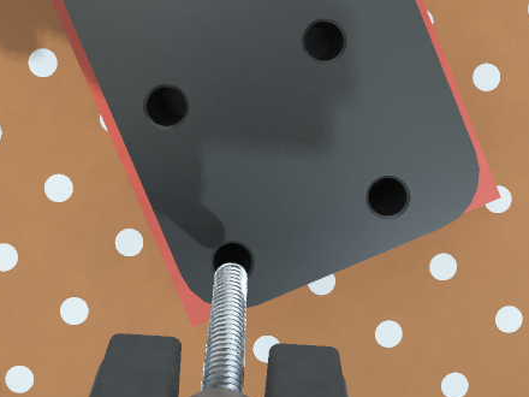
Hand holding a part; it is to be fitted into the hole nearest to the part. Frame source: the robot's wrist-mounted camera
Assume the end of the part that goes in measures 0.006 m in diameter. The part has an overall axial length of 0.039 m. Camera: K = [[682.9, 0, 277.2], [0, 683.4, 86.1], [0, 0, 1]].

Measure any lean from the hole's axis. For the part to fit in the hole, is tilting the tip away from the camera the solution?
Yes
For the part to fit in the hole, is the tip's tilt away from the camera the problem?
No
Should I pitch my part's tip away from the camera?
Yes.
